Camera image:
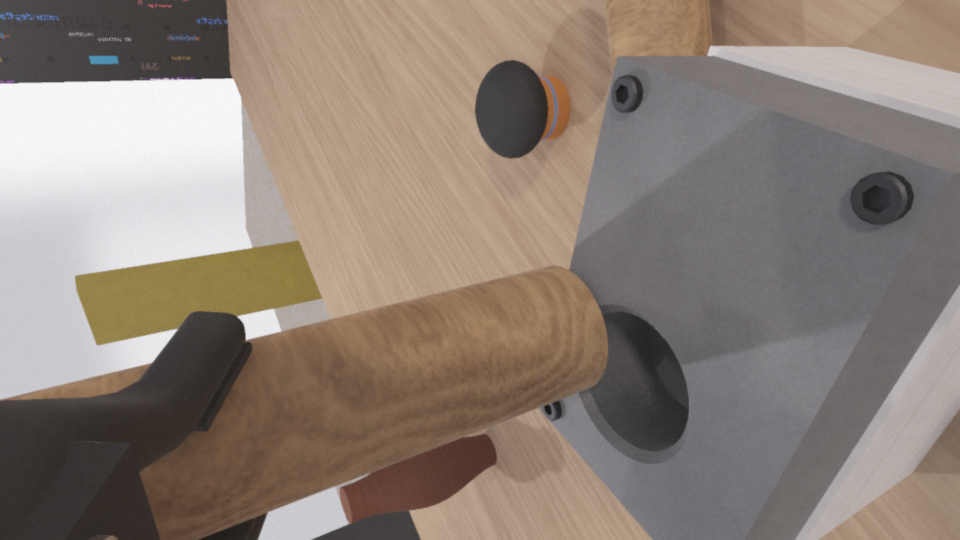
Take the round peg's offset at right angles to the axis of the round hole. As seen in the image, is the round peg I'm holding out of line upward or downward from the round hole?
upward
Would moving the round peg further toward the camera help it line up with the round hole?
Yes
